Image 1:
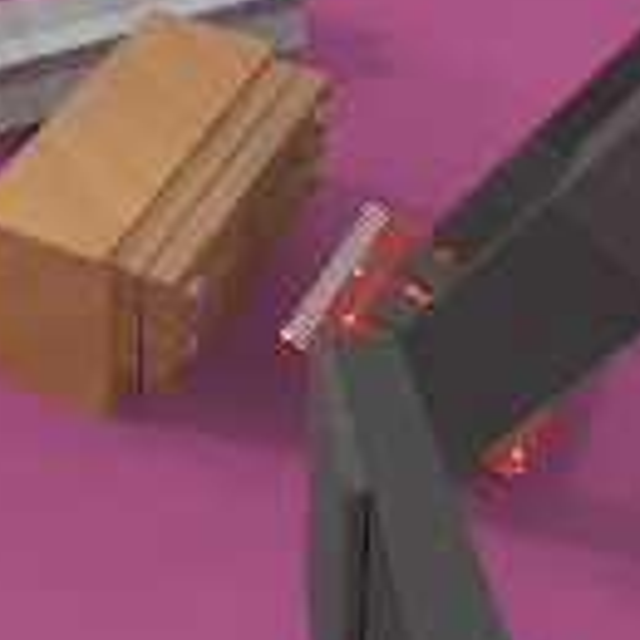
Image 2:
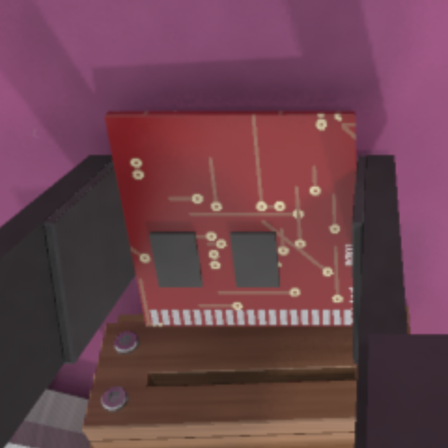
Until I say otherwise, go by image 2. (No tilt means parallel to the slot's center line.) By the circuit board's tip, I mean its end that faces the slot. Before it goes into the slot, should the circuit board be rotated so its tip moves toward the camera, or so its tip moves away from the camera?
It should be rotated so its tip moves away from the camera.
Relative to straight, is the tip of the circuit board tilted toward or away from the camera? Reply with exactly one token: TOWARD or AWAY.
TOWARD
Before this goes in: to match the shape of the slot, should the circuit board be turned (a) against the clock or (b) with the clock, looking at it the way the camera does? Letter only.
a
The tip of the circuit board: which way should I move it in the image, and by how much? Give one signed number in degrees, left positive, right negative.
-6°
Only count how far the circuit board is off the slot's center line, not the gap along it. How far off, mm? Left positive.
-2.5 mm
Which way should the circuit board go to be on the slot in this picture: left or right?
left
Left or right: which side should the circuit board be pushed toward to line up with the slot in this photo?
left
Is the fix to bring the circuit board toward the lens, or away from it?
Toward the lens, 3.1 mm.
